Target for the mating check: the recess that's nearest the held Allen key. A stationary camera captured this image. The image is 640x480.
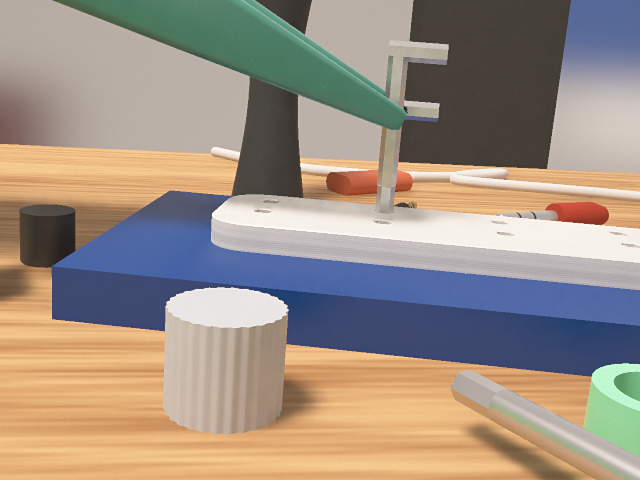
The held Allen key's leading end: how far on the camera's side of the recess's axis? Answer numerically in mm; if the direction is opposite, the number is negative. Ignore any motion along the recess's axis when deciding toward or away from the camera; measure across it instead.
0.1
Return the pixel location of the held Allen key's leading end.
(386, 185)
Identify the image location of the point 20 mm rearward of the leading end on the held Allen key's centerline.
(393, 113)
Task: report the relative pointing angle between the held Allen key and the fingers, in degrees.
67.1°
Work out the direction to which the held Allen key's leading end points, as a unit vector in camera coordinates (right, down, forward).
[-0.07, 0.97, 0.25]
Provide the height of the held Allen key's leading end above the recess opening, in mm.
10.3 mm
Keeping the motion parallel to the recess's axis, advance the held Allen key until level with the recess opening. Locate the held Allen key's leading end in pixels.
(382, 221)
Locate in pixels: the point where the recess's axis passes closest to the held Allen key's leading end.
(386, 185)
